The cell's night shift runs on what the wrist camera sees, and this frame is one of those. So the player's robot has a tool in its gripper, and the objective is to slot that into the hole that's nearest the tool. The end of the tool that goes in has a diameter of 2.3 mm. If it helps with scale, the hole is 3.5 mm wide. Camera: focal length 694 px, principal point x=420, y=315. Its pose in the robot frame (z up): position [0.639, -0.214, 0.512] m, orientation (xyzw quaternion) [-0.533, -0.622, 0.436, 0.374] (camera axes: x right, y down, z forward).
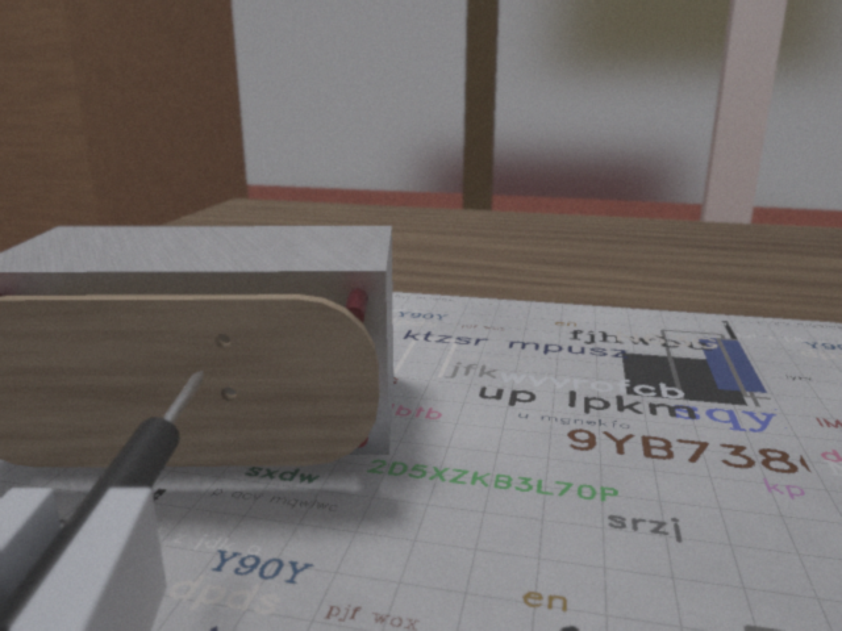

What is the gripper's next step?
It's lined up and straight, so guide it straight in.
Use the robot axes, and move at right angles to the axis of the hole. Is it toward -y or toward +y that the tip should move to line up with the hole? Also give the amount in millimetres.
0.0 mm
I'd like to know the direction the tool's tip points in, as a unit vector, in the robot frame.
[-0.99, -0.16, 0.00]
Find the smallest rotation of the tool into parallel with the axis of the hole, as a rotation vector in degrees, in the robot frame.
[0, 0, 0]
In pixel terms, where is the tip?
x=202, y=371
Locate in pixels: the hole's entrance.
x=222, y=340
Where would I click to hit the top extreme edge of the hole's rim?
x=222, y=333
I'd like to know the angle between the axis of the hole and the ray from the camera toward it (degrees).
27 degrees
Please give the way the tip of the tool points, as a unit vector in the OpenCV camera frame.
[-0.01, -0.34, 0.94]
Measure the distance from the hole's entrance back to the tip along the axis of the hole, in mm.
16.4 mm
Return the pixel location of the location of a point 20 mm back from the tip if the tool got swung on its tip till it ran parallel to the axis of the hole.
x=170, y=418
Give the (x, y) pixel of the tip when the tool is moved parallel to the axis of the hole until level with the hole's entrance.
x=223, y=340
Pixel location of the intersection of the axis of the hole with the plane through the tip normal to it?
x=202, y=371
